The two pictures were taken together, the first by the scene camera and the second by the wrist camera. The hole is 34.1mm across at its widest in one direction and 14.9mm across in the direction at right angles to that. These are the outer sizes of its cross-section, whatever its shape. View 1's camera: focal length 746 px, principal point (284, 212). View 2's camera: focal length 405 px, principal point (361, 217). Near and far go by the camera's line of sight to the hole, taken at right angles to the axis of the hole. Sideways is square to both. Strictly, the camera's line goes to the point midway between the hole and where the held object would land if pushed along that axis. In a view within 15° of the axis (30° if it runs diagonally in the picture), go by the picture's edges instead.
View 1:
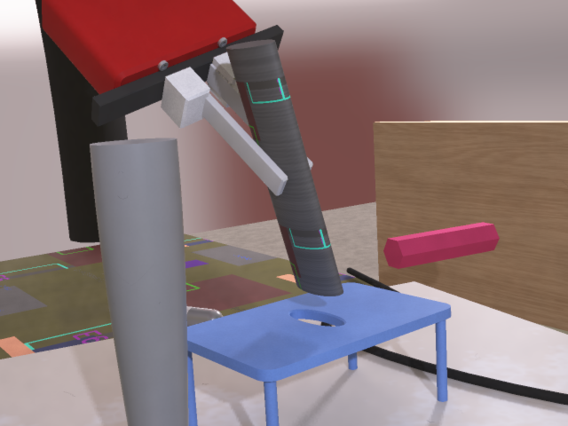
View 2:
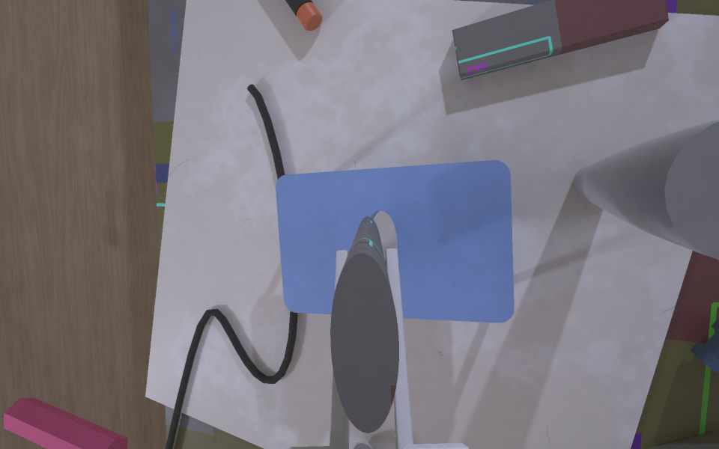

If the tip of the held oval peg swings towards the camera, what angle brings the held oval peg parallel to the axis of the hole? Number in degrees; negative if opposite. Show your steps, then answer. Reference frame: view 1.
If it were straight, the held oval peg would be seen about 75° from end-on
It's seen about 63° from end-on
Its tail end leans 75 - 63 = 12° closer to the camera, so its tip points farther from the camera
So: +12
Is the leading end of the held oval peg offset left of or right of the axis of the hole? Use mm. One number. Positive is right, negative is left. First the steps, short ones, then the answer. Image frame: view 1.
Tip at (319, 287), hole at (316, 317)
Gap along the axis ≈ 13.8 mm
Pushed straight in, it lands at (320, 316)
Its miss has a component of 4.5 px right
Scale that way ≈ 2.15 px/mm
Offset = 4.5 / 2.15 = 2.1 mm
So: +2.1
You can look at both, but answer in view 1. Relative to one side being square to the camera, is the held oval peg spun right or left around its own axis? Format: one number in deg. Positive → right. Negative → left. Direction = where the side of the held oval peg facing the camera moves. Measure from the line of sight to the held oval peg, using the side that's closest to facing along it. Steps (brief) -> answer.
Across its tip, its midline runs from (310, 293) to (328, 281)
Square to the camera, that would run from (307, 290) to (331, 284)
So it's rolled about 36° right
So: +36
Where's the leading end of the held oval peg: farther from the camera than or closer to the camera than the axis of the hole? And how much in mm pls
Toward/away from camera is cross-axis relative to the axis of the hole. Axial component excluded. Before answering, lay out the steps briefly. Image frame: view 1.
View 1: tip at (319, 287), hole at (316, 317)
View 2: tip at (368, 250), hole at (382, 246)
Let g be the gap along the axis, d the offset away from view 1's camera, and s the offset to the right in view 1
s ≈ 2.1 mm
In view 1 it looks 13.6 mm out along the axis: 0.96 g + 0.3 d = 13.6
In view 2 it looks 6.1 mm out along the axis: 0.31 g + 0.9 d + 0.32 s = 6.1
Solving: g = 13.8 mm, d = 1.3 mm
So: Farther, 1.3 mm
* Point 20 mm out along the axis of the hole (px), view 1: (314, 275)
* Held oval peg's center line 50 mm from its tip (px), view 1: (291, 189)
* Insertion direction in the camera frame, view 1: [0.06, 0.99, 0.16]
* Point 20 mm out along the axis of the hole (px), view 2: (370, 253)
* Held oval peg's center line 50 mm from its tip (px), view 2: (367, 270)
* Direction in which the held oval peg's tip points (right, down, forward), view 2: [0.02, -0.06, 1.00]
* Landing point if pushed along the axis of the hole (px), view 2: (377, 245)
